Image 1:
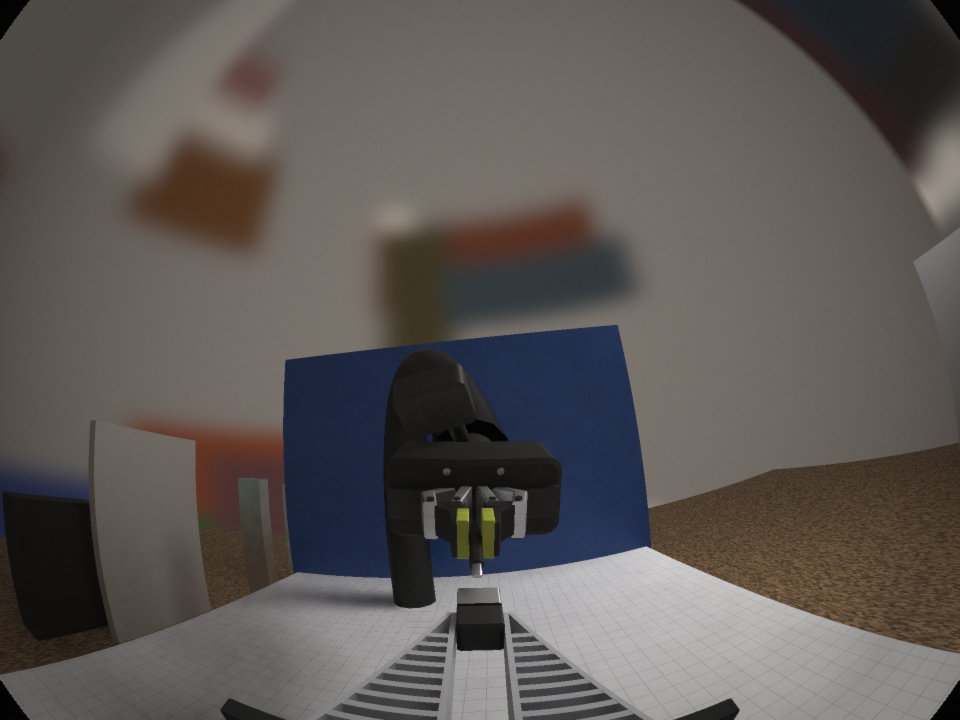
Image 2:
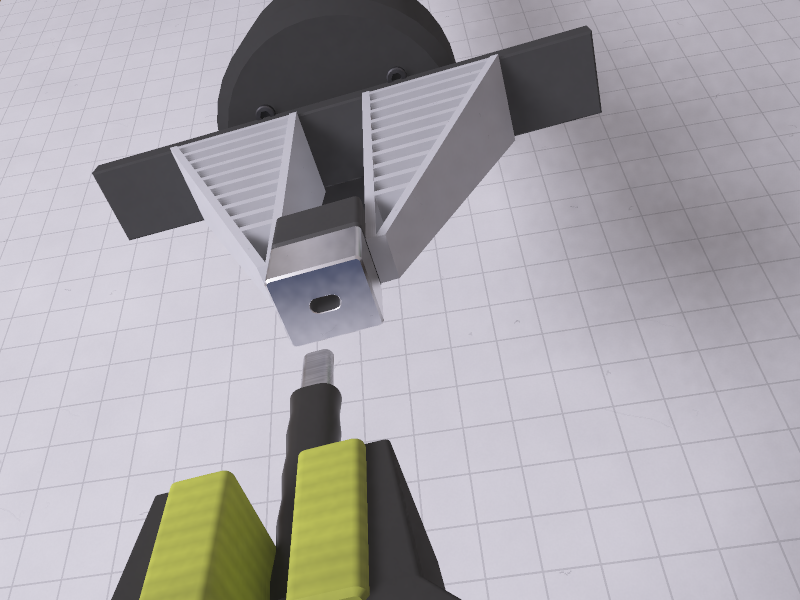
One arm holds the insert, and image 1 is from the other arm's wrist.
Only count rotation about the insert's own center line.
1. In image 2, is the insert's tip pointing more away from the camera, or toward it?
Away
